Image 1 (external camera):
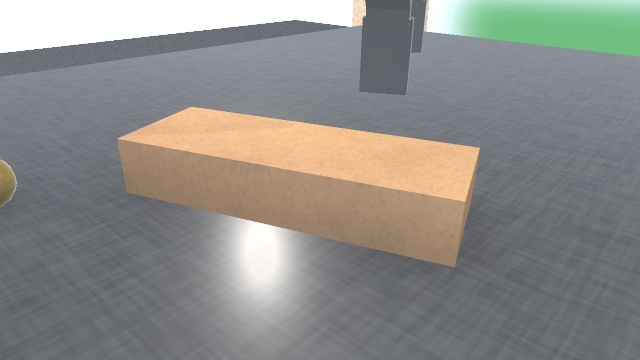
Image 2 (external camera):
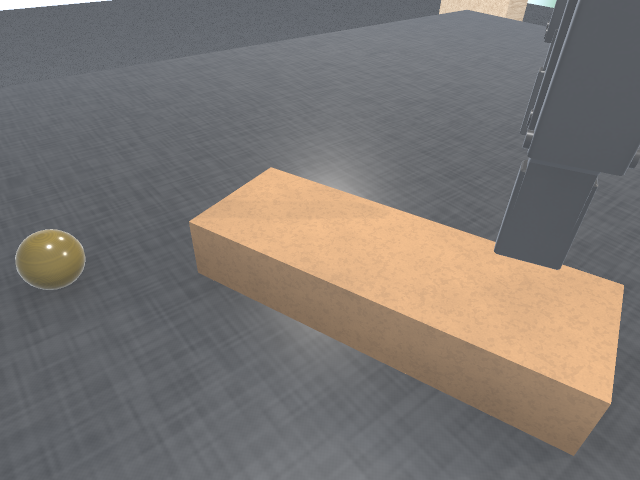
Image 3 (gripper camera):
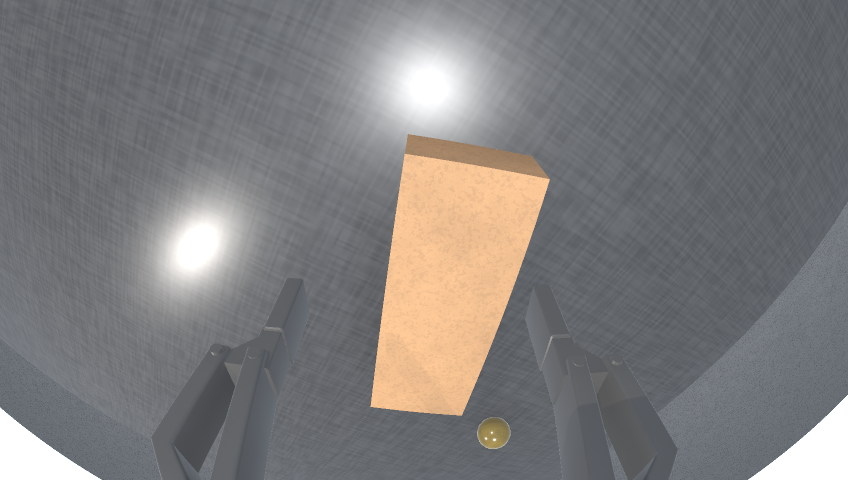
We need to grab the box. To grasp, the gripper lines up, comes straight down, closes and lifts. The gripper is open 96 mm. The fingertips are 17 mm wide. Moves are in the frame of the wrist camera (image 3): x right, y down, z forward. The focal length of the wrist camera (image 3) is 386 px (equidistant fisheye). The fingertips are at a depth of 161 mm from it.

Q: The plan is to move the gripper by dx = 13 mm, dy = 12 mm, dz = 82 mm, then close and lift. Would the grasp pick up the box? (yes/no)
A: yes

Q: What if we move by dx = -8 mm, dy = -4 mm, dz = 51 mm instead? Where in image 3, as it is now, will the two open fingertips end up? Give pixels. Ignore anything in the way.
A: [319, 276] and [490, 281]

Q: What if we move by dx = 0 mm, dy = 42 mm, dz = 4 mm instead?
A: [314, 385] and [522, 389]
